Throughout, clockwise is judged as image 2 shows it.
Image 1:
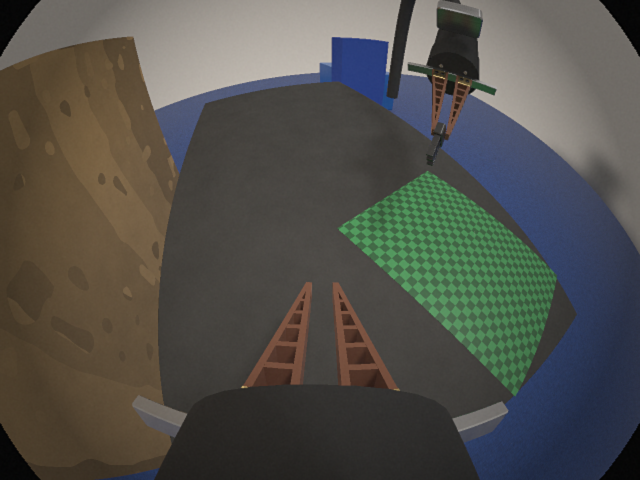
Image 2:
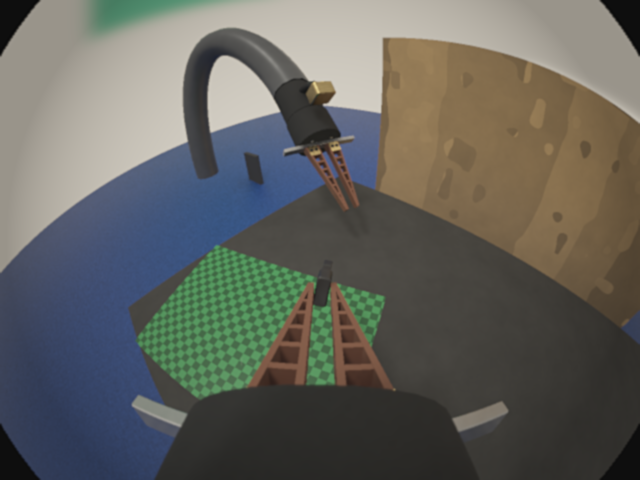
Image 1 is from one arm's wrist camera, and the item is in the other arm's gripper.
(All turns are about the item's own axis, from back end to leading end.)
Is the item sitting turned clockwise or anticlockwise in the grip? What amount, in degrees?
Clockwise, 9 deg

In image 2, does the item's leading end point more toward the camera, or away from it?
Away
